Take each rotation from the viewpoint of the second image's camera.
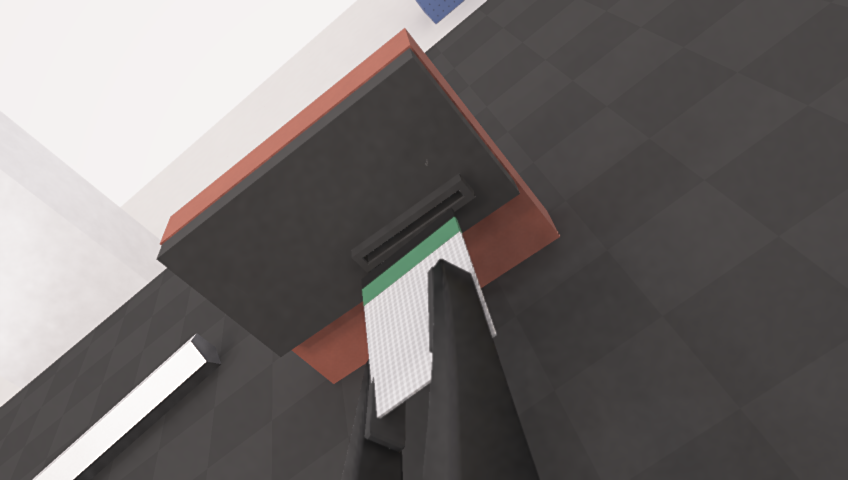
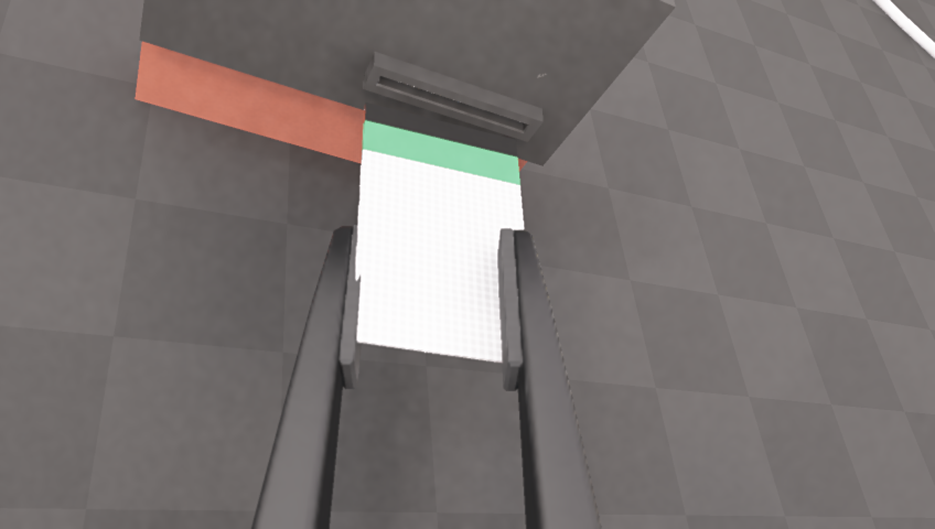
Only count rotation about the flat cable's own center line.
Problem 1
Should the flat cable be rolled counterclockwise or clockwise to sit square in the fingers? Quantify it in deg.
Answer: 19° counterclockwise
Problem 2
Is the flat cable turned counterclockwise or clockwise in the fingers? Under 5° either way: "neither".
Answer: clockwise
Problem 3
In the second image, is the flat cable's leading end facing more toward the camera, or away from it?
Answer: away
